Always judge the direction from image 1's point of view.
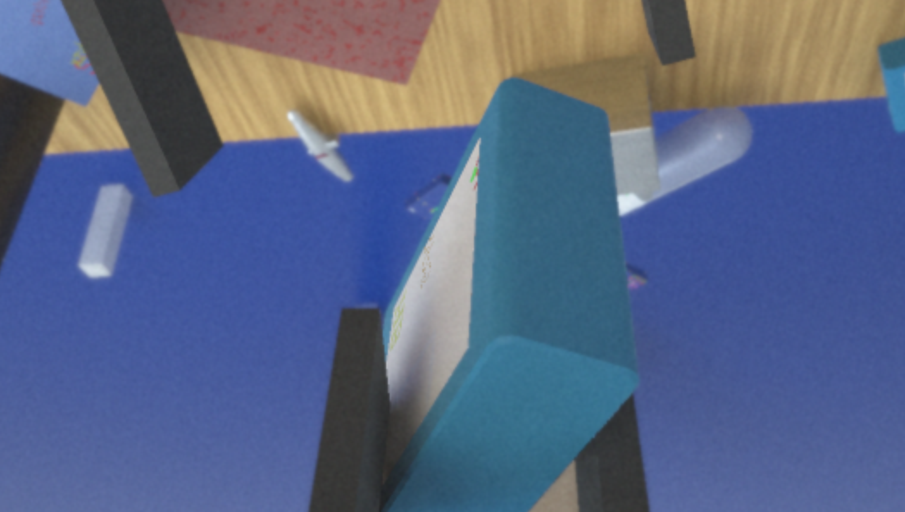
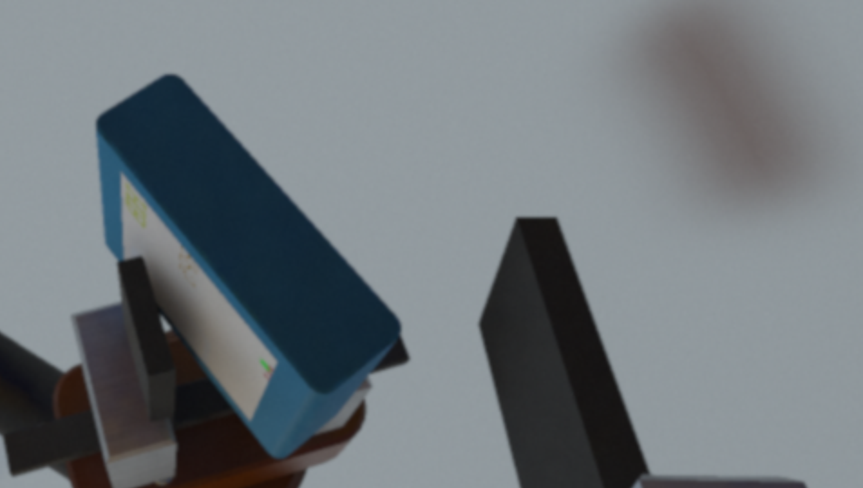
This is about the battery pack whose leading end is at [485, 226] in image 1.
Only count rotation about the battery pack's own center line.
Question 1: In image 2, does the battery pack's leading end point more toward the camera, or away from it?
Toward
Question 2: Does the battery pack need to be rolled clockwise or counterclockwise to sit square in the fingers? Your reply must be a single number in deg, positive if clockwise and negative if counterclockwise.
-22
